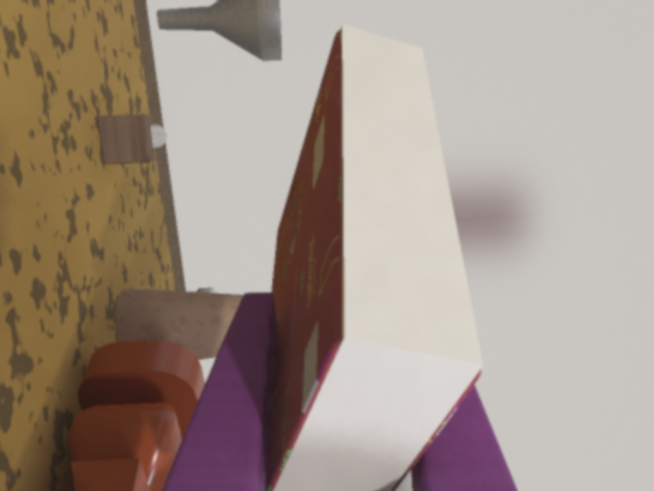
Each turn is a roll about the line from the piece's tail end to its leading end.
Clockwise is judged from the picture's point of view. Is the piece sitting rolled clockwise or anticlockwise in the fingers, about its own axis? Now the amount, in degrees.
Clockwise, 17.0 deg

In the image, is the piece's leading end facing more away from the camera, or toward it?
Away
